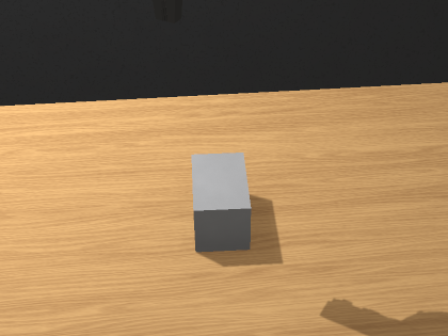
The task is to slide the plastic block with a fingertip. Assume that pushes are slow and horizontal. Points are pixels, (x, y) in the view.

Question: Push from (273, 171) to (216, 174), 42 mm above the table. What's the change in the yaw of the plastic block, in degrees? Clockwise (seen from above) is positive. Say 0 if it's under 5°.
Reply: -34
